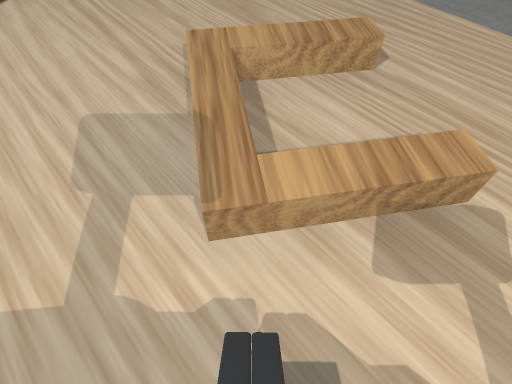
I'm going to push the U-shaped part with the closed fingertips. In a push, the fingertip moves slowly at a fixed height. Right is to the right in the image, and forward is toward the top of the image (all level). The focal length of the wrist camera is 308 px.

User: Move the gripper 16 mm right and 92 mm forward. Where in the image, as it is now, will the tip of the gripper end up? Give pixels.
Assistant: [282, 159]

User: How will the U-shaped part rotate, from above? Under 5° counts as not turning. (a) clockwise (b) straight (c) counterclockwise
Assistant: b

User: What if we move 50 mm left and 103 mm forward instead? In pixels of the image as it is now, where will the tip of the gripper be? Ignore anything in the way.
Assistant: [162, 143]

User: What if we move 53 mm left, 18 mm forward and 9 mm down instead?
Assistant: [121, 307]
